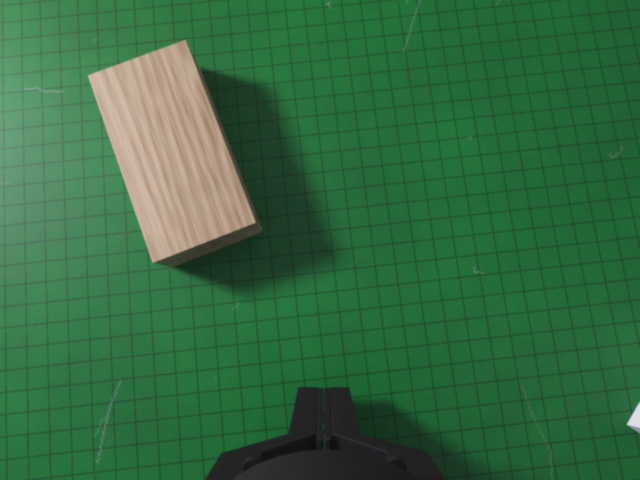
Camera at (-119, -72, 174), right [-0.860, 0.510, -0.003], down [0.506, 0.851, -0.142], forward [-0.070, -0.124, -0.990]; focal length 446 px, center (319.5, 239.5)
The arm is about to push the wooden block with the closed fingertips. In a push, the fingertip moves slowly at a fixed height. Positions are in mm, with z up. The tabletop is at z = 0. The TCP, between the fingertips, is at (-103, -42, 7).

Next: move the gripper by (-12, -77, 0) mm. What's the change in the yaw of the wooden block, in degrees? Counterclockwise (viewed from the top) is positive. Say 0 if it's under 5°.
7
